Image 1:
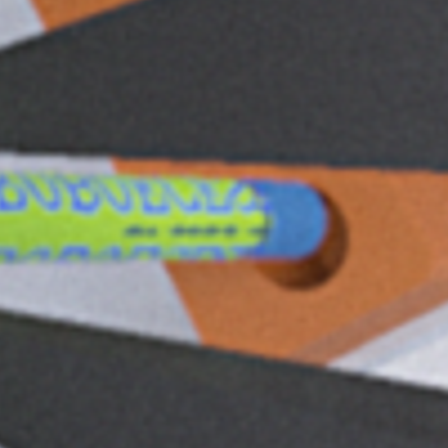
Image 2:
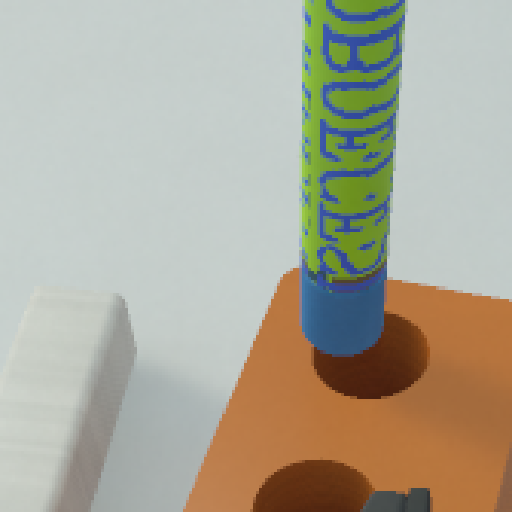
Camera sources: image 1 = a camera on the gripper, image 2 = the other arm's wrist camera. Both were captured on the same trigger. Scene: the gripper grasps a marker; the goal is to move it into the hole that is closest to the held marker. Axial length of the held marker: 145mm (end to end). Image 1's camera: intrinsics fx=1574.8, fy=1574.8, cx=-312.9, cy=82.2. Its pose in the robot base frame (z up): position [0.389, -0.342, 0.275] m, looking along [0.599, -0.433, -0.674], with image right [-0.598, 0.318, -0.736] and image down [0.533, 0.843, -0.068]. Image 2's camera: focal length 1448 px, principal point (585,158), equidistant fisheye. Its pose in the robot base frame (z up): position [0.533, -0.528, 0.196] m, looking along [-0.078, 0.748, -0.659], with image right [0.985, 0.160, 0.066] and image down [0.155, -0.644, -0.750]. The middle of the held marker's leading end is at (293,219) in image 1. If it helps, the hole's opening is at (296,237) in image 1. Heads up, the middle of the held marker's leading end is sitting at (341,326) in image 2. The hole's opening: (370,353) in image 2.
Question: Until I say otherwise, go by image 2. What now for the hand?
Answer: Swing the marker's tail end 4° left and 4° farther from the camera, pivoting on its leading end. Shift the marker 3.8 mm right. Then push it straight in.
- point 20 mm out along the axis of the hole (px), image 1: (231,236)
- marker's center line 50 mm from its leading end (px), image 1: (80,218)
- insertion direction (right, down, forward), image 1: [0.74, 0.07, 0.67]
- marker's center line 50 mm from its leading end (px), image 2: (352,56)
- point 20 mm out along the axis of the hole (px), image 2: (364,255)
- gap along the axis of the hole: 6.0 mm
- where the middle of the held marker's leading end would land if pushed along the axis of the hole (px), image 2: (344,354)
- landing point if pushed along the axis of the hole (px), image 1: (312,219)
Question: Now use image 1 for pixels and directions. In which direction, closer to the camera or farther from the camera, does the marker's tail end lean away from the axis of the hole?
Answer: farther
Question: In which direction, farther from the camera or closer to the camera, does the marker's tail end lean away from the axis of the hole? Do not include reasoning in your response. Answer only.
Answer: farther
